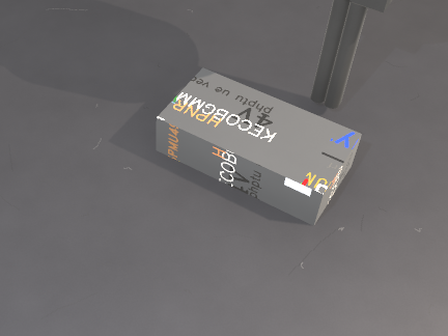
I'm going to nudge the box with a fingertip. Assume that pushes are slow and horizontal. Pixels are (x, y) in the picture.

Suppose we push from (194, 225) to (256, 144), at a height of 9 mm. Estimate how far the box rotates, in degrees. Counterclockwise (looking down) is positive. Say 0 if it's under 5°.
0
